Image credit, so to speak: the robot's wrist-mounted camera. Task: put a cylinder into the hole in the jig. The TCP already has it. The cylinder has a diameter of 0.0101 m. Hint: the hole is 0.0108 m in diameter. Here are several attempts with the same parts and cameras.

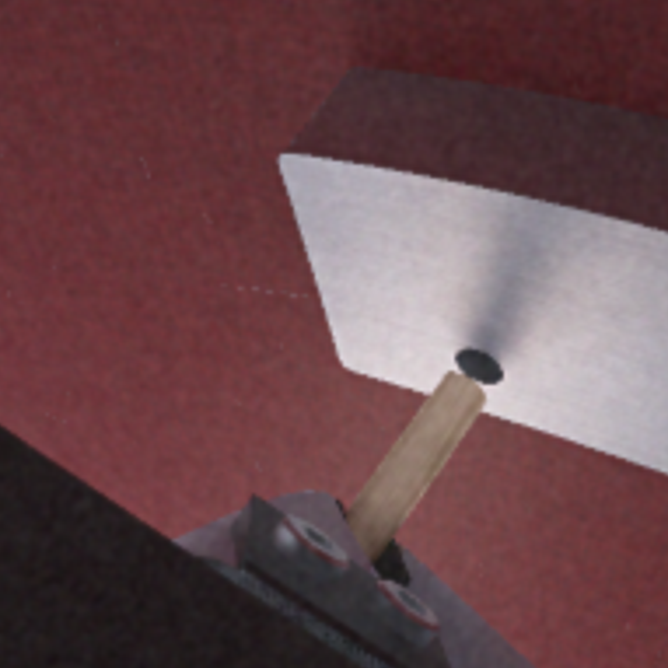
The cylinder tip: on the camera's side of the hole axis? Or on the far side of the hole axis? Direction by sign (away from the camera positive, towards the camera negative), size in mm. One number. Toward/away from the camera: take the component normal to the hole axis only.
+1.4
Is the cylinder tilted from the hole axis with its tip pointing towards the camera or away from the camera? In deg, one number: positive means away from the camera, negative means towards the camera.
-7.5
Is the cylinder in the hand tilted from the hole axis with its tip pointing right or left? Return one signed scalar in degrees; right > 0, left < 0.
+6.7
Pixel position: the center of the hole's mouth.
[479, 367]
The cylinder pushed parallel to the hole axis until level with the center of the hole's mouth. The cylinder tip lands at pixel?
[475, 369]

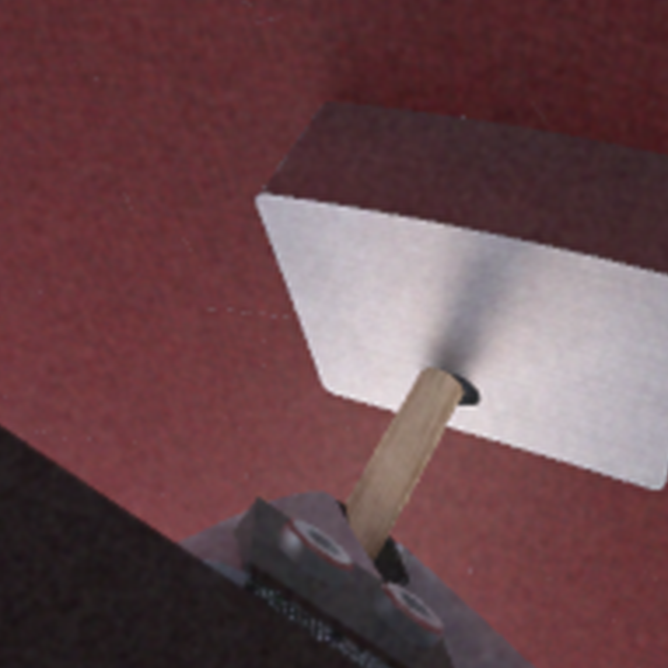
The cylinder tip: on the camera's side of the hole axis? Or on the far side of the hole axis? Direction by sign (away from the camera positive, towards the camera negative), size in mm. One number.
-1.2
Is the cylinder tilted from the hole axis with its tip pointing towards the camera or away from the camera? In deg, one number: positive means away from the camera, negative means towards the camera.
+0.8
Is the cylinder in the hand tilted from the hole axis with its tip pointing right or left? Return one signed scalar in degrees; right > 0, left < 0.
+2.2
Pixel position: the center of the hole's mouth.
[457, 390]
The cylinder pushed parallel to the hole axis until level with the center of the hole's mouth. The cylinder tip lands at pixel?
[442, 379]

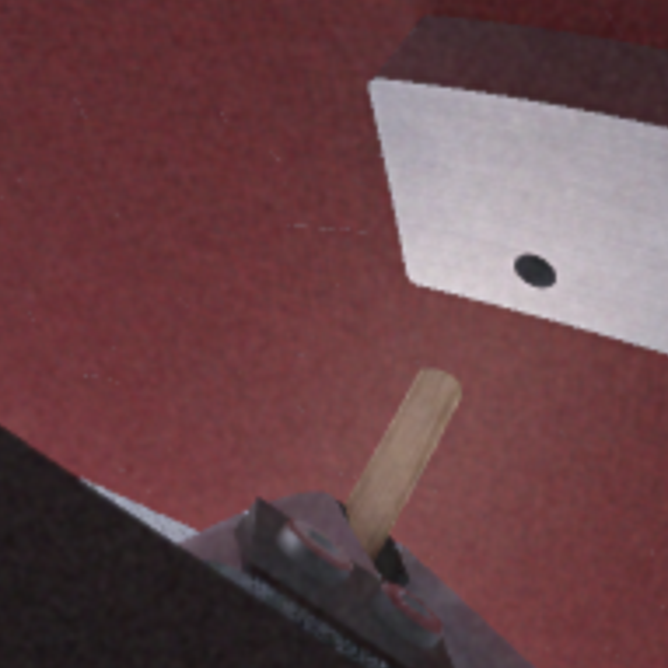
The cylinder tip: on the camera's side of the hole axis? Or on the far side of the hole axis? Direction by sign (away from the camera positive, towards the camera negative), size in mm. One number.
-1.6
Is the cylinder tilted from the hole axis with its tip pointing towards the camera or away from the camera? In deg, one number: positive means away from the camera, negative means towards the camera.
0.0
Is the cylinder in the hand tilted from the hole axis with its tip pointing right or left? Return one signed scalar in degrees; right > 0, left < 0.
0.0
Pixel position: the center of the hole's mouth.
[535, 271]
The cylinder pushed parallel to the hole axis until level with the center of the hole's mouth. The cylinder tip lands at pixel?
[509, 252]

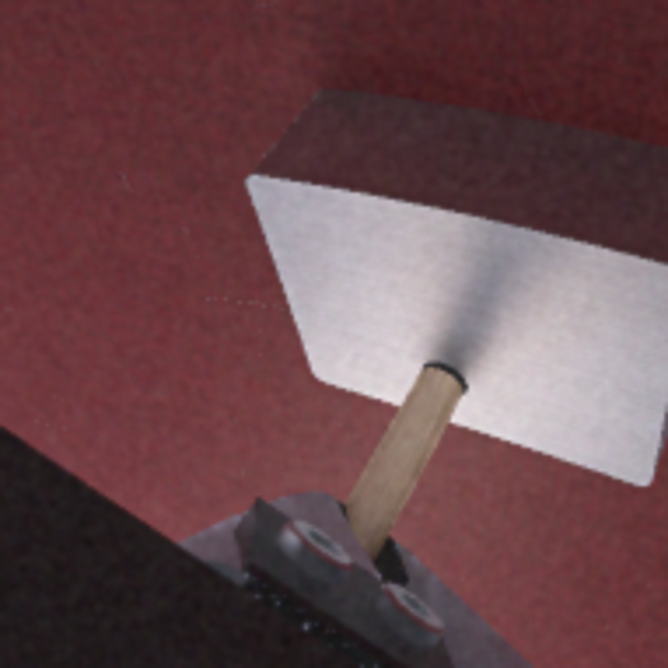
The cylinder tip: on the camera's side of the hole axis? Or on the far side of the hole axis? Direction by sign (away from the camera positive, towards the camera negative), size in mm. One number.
-0.1
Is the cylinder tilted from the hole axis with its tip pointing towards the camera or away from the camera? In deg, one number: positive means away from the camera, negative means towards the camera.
+0.3
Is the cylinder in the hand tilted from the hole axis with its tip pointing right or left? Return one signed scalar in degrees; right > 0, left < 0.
0.0
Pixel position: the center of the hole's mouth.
[444, 379]
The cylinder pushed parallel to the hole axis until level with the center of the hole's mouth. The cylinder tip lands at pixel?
[443, 378]

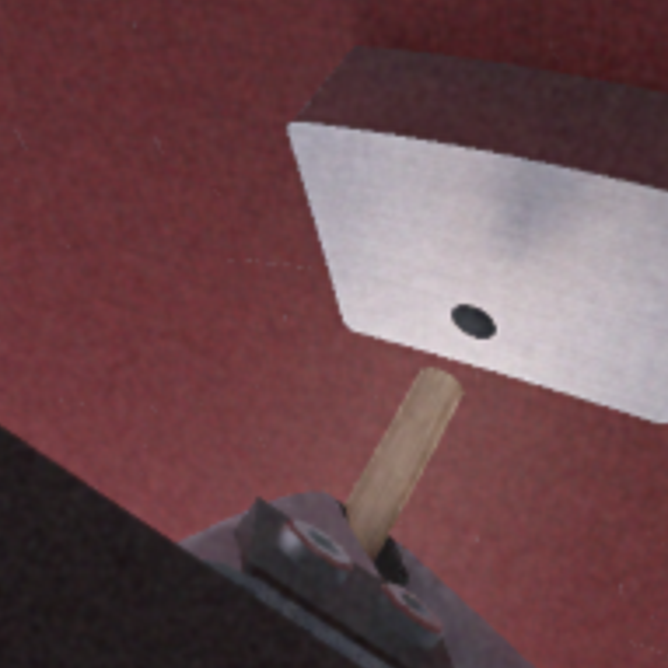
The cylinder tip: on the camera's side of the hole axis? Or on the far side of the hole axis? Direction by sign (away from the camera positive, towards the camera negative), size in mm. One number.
0.0
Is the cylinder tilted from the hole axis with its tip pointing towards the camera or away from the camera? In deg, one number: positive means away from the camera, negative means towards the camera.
0.0
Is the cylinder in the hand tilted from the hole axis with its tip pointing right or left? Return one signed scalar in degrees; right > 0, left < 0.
0.0
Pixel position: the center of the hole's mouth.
[473, 322]
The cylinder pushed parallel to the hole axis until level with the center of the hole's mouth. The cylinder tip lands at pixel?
[473, 322]

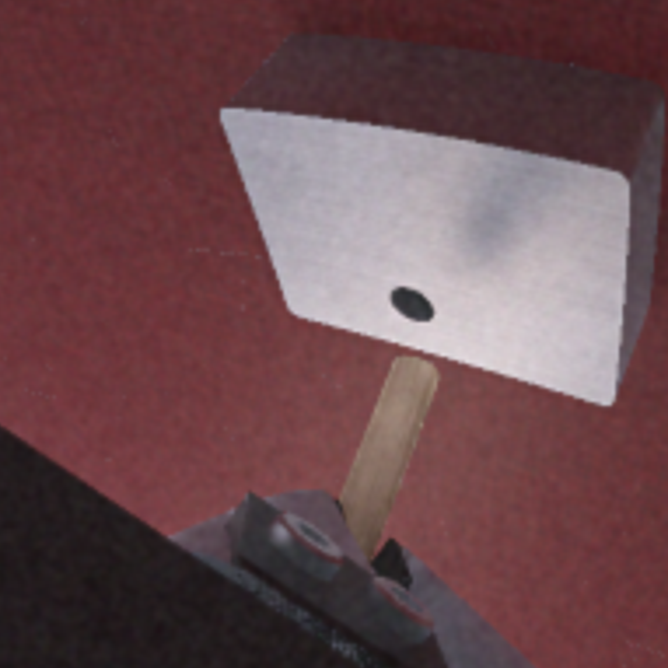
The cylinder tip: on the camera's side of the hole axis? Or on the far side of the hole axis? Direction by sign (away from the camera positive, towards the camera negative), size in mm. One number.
-1.5
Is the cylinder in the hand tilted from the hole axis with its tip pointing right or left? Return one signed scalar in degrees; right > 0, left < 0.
-7.3
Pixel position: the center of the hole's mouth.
[412, 304]
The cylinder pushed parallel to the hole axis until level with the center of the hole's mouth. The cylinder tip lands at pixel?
[444, 319]

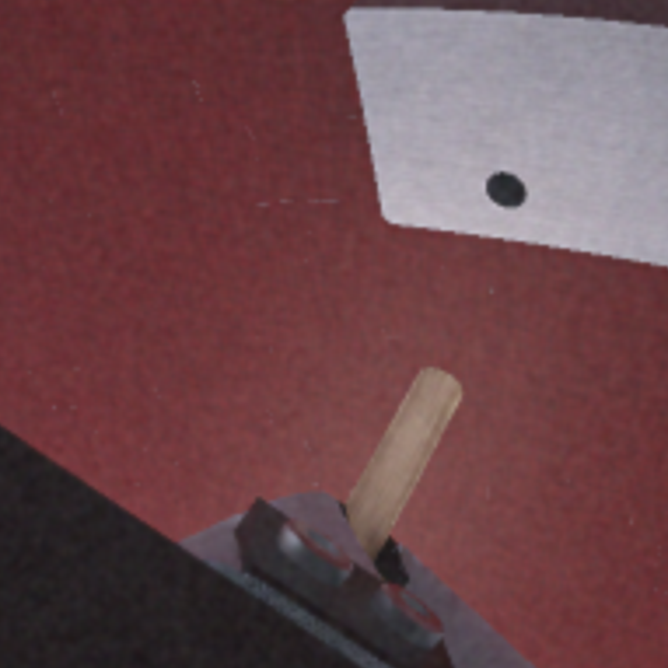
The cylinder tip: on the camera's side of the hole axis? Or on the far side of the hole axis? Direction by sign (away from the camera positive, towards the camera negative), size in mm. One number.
+6.2
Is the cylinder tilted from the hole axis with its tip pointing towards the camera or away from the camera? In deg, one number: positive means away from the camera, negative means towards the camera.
-8.2
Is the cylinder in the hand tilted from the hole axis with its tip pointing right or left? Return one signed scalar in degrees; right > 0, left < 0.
+2.8
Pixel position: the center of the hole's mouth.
[506, 190]
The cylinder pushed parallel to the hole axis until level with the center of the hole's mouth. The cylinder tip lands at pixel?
[515, 216]

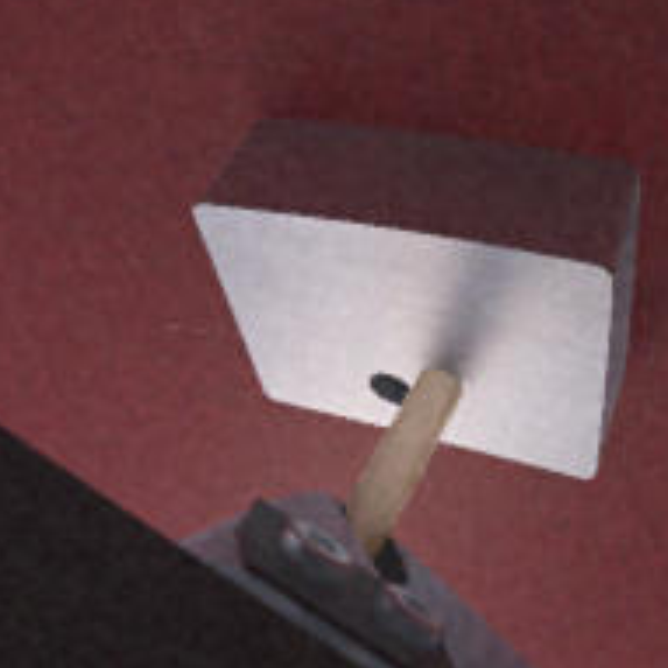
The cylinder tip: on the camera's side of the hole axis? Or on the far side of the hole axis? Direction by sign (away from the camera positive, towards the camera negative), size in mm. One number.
-10.6
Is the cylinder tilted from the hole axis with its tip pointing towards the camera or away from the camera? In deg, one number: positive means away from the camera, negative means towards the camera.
-2.3
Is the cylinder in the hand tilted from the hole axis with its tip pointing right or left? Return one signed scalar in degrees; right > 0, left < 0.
+3.9
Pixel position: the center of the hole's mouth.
[391, 389]
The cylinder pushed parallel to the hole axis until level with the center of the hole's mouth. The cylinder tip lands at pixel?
[441, 382]
